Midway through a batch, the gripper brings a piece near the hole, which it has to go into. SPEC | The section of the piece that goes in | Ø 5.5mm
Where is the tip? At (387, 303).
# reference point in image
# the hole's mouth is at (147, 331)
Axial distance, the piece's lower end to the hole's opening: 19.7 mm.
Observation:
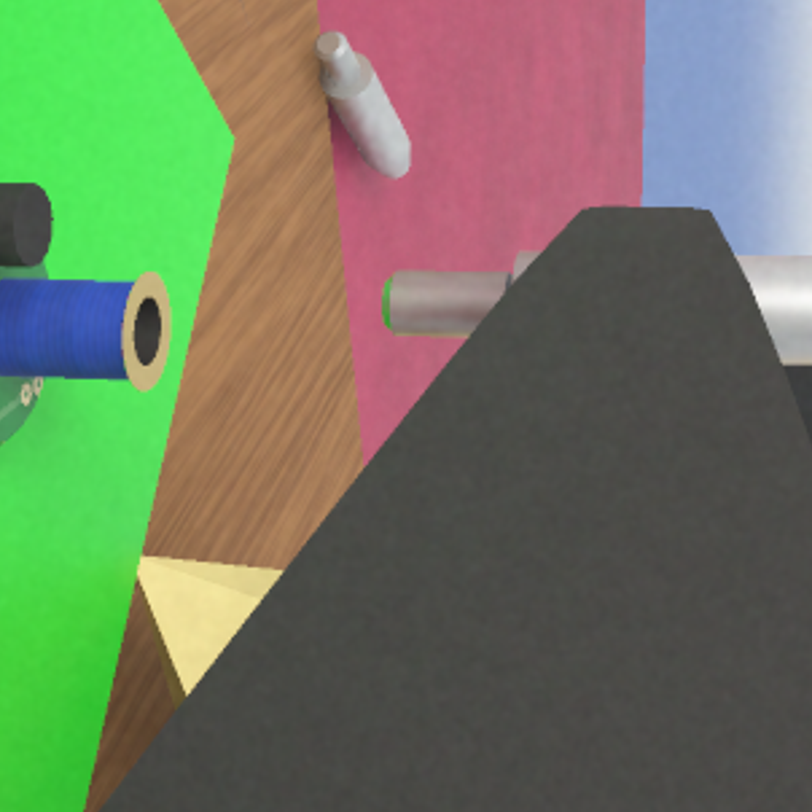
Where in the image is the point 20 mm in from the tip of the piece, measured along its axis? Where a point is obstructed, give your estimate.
(626, 307)

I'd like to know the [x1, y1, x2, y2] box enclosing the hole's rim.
[133, 296, 160, 365]

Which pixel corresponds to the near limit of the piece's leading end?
(381, 302)

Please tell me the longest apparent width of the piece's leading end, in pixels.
46 px

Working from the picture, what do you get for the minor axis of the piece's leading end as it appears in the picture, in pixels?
10 px

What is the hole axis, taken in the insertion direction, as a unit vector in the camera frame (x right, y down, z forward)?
[-1.00, -0.03, 0.04]

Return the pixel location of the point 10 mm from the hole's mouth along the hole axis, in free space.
(266, 334)

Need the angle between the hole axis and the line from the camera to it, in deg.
68°

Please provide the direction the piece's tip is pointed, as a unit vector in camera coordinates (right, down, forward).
[-1.00, -0.02, 0.02]

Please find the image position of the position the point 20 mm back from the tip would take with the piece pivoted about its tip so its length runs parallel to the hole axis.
(626, 309)

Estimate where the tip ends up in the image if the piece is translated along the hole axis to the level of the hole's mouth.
(154, 296)

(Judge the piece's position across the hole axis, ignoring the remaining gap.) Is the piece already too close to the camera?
No

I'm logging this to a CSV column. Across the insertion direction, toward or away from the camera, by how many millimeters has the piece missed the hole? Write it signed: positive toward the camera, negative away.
-1

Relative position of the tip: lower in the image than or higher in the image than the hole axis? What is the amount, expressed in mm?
higher, 3 mm

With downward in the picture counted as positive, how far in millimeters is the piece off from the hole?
-3 mm

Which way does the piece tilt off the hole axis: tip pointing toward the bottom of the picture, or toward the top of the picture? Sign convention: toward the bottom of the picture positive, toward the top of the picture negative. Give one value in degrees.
1

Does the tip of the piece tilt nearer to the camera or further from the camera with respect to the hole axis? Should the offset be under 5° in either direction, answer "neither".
neither

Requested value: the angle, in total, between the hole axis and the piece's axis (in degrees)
2°
